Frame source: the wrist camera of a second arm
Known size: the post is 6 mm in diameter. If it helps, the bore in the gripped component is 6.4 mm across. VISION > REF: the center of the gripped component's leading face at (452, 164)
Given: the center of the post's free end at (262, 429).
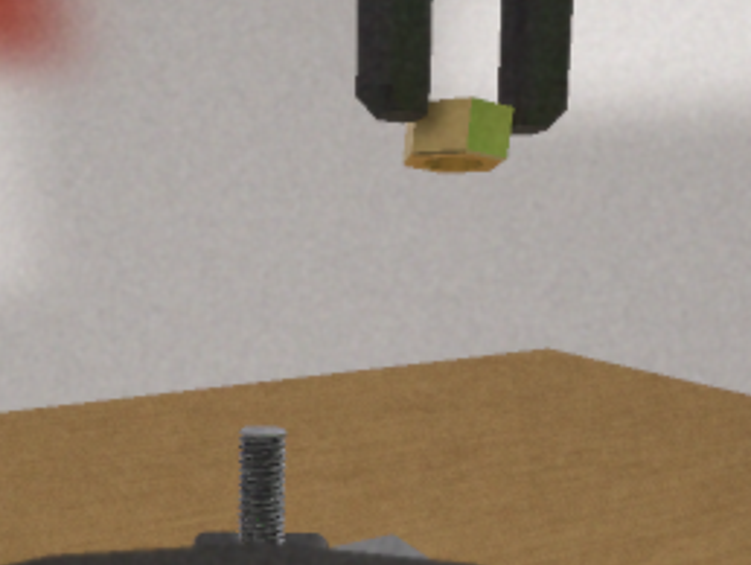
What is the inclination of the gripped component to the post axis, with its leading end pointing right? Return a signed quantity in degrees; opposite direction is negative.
-2.6
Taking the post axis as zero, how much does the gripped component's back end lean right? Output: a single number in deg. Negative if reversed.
2.6
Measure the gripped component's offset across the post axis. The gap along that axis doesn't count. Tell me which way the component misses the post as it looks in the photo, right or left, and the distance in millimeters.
Right, 20.0 millimeters
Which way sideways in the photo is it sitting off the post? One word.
right
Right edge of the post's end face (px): (286, 430)
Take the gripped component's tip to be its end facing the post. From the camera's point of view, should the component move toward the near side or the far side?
Toward the far side.
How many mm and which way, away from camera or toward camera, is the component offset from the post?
5.3 mm toward the camera.
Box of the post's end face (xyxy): [239, 425, 286, 434]
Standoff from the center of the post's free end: 29.7 mm
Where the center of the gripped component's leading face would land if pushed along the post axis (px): (434, 444)
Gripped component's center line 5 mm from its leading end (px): (458, 113)
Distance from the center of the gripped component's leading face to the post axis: 20.7 mm
